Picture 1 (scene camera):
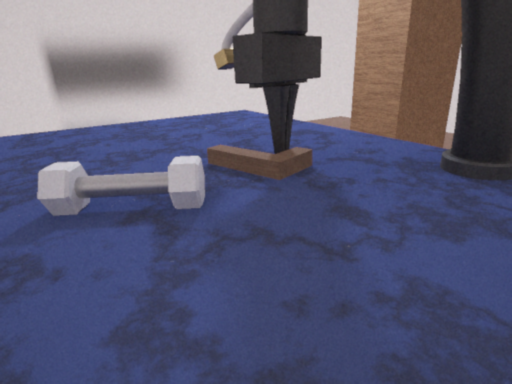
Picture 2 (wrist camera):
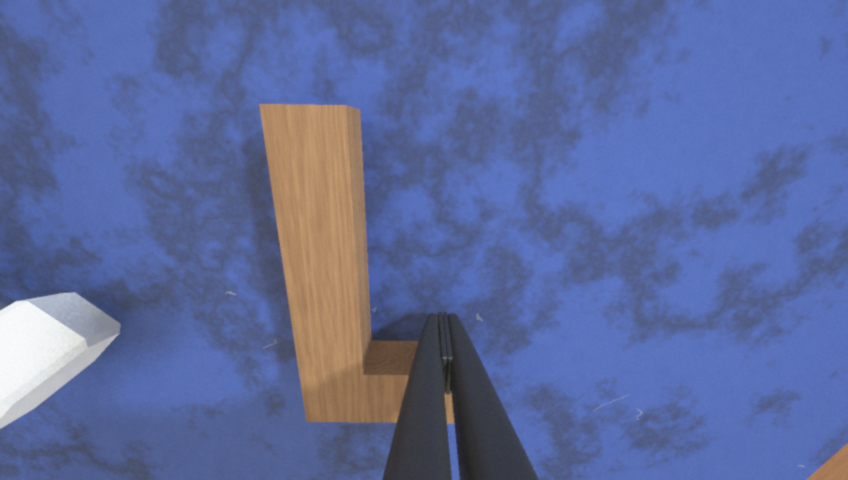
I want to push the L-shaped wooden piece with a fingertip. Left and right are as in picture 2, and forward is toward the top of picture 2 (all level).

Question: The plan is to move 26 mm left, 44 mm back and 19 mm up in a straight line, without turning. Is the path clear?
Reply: No.
